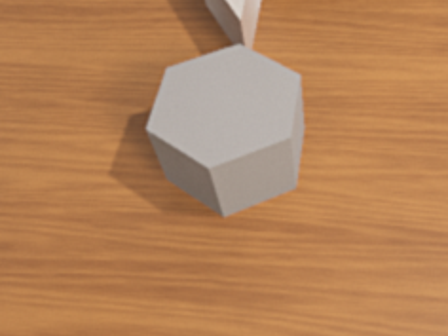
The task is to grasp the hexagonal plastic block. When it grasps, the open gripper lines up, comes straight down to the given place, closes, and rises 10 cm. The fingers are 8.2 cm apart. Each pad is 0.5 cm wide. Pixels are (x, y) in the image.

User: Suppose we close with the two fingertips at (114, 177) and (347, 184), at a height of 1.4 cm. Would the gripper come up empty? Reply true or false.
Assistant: true
